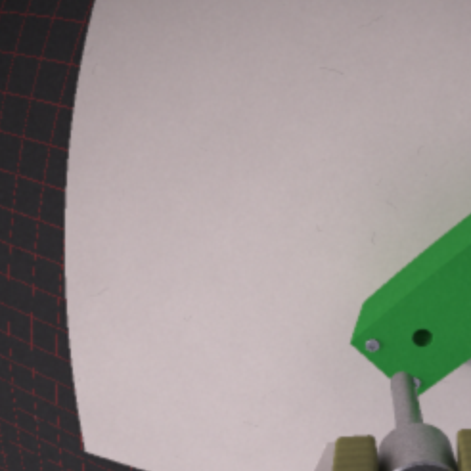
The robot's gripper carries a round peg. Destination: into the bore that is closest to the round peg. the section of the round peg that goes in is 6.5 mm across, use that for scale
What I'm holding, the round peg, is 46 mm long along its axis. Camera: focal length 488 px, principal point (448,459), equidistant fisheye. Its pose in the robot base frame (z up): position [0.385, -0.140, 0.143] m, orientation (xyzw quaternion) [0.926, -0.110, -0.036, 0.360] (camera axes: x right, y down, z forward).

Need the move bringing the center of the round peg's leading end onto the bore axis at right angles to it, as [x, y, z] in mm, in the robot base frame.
[3.4, -5.0, 0.0]

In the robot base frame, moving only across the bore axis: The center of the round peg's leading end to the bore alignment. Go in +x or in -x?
+x

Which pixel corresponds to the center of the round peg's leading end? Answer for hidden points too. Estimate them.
(402,381)

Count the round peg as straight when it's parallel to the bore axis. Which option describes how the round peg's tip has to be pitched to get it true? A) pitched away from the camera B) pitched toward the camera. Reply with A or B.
B

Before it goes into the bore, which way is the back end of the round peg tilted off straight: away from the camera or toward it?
The back end is tilted 6° toward the camera.

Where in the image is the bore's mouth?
(422,338)

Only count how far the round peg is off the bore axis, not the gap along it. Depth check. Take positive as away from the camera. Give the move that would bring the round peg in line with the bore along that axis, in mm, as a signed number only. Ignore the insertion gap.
+3

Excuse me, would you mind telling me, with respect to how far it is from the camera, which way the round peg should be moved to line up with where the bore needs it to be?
Farther from the camera

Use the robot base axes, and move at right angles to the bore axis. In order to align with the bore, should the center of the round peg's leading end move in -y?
yes

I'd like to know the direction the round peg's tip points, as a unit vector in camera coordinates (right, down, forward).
[-0.16, -0.60, 0.79]

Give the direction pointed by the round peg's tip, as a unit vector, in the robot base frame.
[-0.16, -0.05, -0.99]

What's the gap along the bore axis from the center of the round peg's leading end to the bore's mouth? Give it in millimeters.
32 mm

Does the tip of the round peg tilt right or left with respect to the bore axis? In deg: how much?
8 degrees left

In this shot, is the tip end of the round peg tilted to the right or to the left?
It's tilted to the left.

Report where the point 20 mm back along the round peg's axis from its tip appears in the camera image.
(409,421)

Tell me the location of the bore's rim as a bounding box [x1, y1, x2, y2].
[412, 329, 433, 347]

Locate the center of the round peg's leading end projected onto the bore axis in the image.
(419,393)
